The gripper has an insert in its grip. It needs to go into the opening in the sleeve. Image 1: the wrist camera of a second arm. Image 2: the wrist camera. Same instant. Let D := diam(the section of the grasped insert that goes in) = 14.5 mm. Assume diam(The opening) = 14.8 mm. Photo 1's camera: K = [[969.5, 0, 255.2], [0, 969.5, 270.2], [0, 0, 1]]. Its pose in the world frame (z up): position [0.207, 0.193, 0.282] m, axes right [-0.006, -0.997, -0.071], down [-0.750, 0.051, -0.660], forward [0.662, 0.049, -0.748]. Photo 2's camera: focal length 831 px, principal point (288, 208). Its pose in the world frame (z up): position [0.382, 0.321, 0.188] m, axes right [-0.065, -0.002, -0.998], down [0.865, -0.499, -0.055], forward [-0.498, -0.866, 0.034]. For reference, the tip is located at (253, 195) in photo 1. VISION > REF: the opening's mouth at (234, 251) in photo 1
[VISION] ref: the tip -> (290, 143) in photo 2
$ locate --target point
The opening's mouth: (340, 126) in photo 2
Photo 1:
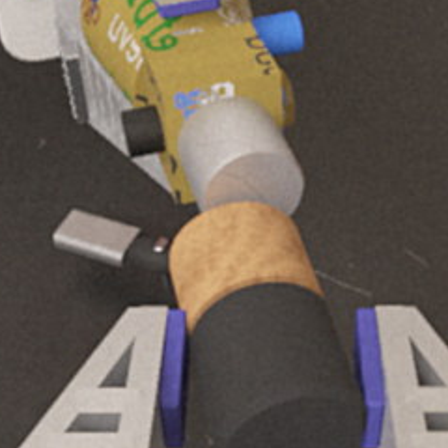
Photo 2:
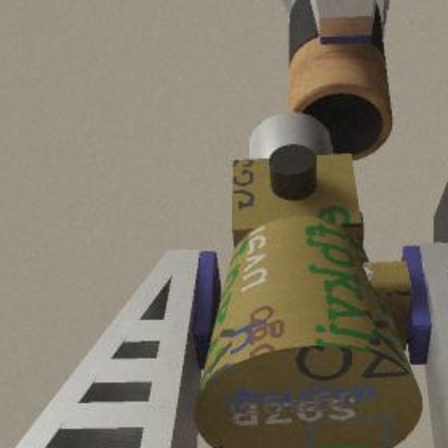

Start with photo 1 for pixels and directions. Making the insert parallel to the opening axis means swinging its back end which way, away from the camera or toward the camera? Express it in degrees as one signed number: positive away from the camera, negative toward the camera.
-2
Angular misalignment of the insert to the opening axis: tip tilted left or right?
Right
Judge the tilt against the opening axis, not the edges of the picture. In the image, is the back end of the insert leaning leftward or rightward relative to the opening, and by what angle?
Leftward, 4°
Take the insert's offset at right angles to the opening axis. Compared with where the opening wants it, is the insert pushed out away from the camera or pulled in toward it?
Pulled in
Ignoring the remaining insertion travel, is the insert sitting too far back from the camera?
No.
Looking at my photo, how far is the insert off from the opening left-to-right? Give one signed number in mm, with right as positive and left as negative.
+4.8 mm
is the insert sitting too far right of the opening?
yes
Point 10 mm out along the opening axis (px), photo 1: (219, 205)
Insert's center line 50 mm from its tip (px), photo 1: (171, 25)
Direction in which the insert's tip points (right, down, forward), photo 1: [0.28, 0.63, -0.72]
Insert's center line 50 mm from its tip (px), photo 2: (306, 381)
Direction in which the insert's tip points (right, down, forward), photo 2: [-0.04, -0.69, 0.72]
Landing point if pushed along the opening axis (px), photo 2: (290, 141)
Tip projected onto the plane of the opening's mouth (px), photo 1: (254, 198)
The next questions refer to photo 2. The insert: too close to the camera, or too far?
Too far
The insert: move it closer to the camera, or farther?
Closer
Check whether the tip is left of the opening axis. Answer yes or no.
Yes
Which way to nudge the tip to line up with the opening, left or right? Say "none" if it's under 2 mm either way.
Right
